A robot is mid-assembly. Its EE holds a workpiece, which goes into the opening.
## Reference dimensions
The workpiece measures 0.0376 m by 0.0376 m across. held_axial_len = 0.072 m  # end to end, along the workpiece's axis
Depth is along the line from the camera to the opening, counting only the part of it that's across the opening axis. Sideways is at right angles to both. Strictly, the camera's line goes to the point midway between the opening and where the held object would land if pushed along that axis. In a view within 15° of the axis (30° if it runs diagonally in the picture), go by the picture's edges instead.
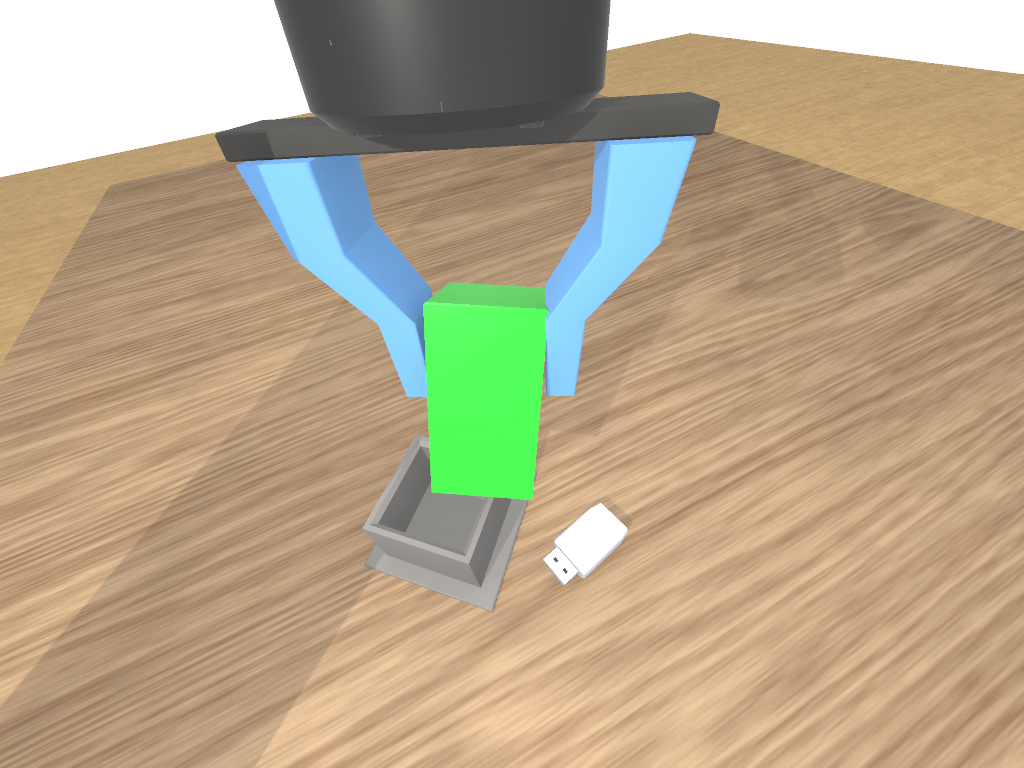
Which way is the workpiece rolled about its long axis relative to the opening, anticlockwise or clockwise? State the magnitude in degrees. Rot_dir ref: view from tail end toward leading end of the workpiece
Anticlockwise, 16 degrees
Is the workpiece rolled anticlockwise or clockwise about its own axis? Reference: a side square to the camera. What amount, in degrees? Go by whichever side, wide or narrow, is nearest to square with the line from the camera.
Clockwise, 6 degrees
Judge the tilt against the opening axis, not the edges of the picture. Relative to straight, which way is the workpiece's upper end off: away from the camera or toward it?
Its upper end is off away from the camera.
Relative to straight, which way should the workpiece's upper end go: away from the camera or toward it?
Its upper end should go toward the camera.
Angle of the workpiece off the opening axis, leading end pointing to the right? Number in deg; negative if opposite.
-16
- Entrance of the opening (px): [439, 491]
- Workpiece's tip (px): [487, 467]
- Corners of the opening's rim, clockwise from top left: [419, 443], [497, 463], [463, 549], [376, 521]
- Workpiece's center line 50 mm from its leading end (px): [490, 353]
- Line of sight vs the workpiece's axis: 54 degrees
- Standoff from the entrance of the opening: 15 mm
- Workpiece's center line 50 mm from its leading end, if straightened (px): [467, 388]
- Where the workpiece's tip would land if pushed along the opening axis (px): [491, 484]
